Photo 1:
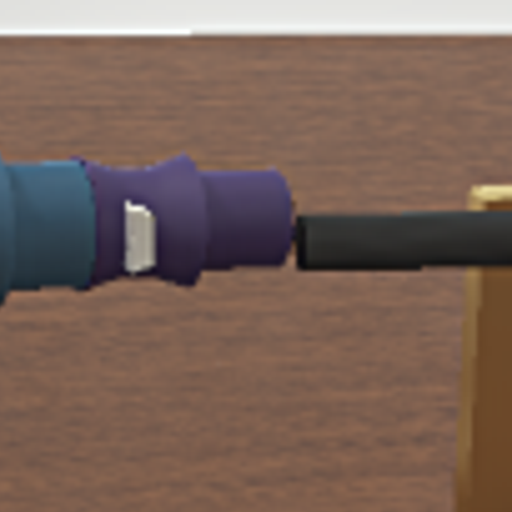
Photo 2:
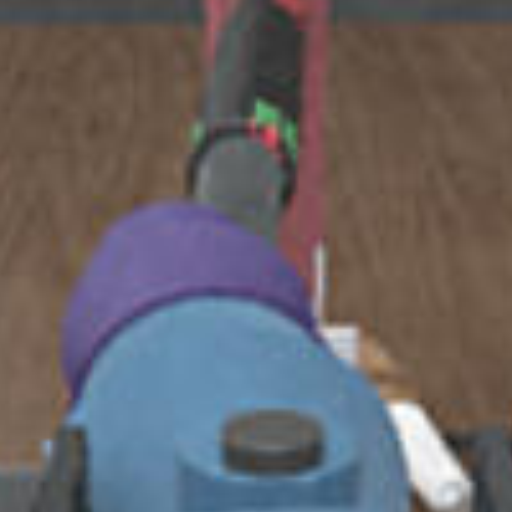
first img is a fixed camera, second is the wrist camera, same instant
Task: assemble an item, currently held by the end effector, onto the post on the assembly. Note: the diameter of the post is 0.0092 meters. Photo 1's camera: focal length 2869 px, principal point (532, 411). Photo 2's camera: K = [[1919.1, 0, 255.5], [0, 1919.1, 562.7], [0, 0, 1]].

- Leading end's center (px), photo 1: (277, 218)
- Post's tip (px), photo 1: (300, 242)
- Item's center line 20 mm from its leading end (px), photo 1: (155, 222)
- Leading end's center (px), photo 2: (175, 286)
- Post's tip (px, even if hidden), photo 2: (221, 307)
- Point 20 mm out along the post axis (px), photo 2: (209, 392)
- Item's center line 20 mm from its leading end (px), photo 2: (195, 365)
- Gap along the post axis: 3.0 mm
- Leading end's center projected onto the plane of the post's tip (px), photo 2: (177, 275)
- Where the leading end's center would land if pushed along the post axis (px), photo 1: (295, 218)
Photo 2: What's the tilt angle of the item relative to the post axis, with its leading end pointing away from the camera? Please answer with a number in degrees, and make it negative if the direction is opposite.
3
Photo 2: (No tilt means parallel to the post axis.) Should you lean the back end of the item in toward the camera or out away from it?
away
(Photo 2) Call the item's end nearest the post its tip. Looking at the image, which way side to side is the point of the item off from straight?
Left
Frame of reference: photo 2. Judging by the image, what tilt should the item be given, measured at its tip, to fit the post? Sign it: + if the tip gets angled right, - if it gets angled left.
8°
